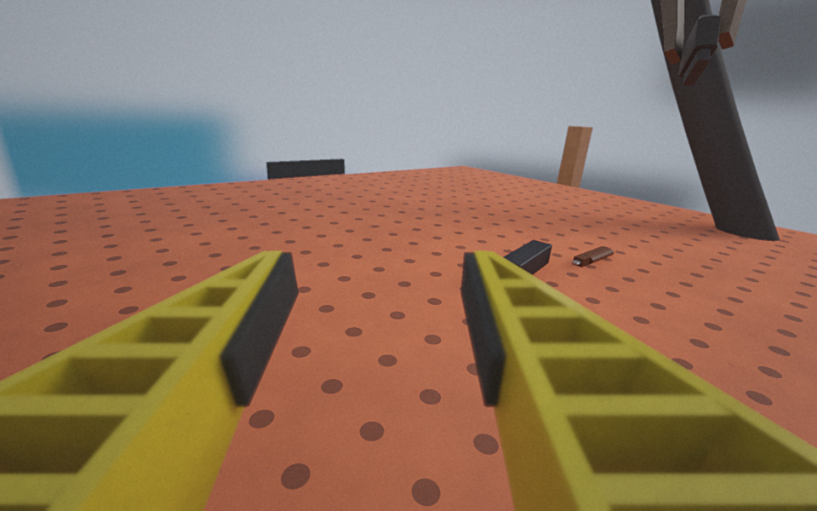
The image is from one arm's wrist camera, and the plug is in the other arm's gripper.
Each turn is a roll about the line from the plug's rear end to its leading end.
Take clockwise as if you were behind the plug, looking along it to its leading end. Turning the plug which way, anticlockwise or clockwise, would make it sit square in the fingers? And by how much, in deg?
28.1° clockwise
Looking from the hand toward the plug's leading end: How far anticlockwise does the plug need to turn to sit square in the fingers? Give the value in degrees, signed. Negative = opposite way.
-28.1
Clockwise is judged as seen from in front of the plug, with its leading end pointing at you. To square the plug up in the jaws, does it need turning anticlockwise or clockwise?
anticlockwise
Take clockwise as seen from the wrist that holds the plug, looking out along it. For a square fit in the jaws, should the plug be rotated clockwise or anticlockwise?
clockwise
